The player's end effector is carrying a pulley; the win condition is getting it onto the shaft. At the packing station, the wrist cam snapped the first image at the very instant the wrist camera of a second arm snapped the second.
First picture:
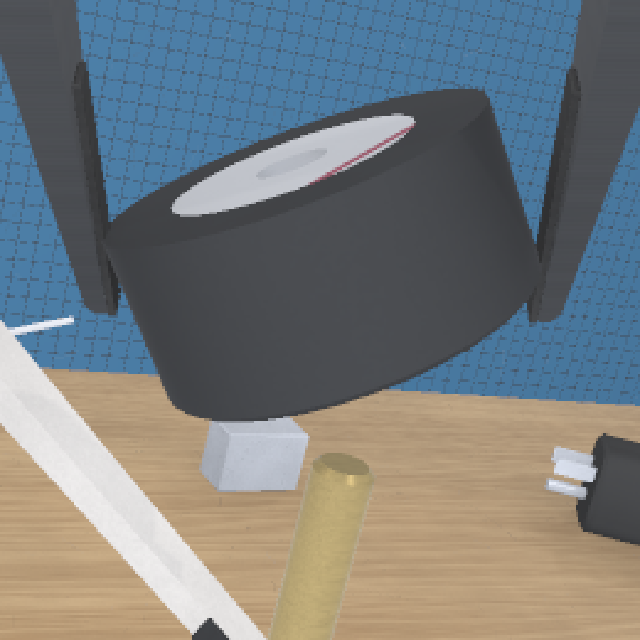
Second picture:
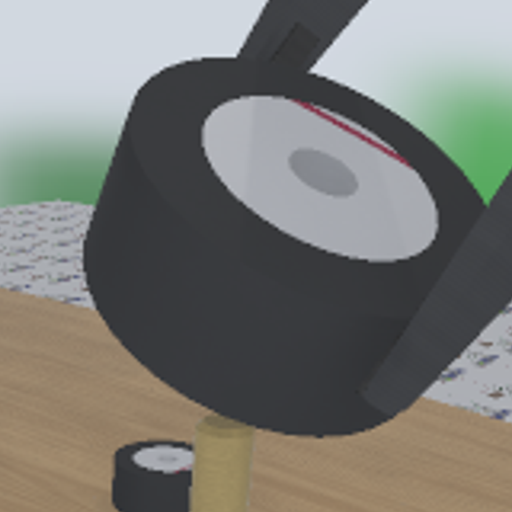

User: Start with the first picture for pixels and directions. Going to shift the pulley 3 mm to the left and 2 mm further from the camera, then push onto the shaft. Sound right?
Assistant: Not yet. That move goes the wrong way. Swing the pulley's tail end 32 deg to the right and 6 deg further from the camera, pivoting on its bottom. Move the pulley 3 mm to the right and 2 mm further from the camera. Then push it straight on.

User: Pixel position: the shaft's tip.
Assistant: [345, 463]

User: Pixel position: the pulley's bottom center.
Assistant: [352, 327]

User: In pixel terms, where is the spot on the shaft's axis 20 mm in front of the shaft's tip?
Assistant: [385, 310]

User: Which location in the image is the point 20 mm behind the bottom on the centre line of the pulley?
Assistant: [293, 168]

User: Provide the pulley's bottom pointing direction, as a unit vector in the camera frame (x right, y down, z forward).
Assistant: [0.34, 0.89, 0.29]

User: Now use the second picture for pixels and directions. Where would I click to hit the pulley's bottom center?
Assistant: [258, 297]

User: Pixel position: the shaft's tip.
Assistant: [225, 421]

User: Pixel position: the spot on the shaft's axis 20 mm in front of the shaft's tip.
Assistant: [236, 272]

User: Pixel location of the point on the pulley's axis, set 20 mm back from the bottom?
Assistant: [321, 176]

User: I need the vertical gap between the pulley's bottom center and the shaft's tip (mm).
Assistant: 18 mm

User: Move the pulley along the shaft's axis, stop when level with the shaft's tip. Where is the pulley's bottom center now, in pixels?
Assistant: [248, 428]

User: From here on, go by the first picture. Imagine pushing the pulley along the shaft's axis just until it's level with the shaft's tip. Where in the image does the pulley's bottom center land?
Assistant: [318, 462]

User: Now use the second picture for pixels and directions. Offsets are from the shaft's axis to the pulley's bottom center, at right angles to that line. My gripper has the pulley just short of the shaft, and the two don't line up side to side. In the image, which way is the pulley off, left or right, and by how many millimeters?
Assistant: Right, 3 mm

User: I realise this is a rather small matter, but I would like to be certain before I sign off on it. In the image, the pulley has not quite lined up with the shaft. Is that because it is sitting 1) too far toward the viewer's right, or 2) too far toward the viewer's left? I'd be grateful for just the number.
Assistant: 1
